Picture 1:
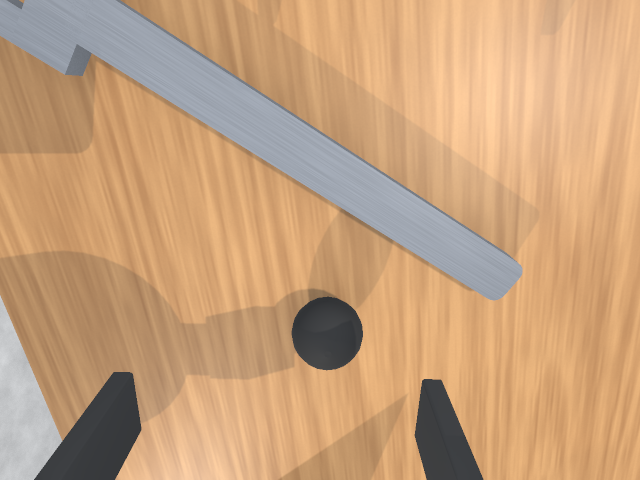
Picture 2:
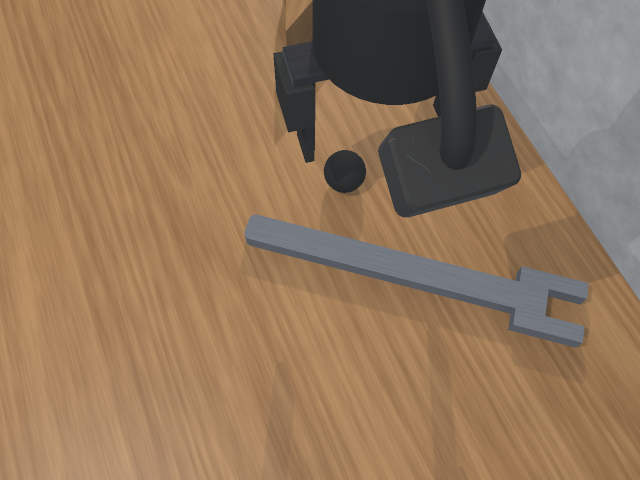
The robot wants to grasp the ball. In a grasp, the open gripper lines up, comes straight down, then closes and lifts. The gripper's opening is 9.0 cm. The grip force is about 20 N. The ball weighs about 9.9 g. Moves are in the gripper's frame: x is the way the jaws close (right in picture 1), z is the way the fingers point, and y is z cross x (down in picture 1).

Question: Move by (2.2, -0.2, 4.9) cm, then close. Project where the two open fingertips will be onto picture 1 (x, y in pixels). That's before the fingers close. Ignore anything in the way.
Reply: (237, 318) and (443, 323)

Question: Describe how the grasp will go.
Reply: It's held firmly, and lifts cleanly.

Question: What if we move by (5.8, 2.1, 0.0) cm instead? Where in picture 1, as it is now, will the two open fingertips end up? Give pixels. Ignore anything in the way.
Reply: (316, 453) and (578, 459)

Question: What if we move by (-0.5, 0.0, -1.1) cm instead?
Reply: (106, 425) and (408, 432)

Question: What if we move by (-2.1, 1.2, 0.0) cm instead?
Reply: (81, 426) and (351, 432)

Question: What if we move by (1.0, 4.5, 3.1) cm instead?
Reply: (206, 433) and (413, 437)

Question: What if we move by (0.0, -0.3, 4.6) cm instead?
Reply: (183, 317) and (394, 323)

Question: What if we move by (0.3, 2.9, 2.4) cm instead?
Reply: (179, 415) and (402, 420)

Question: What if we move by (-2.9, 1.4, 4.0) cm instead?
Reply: (114, 358) and (326, 363)
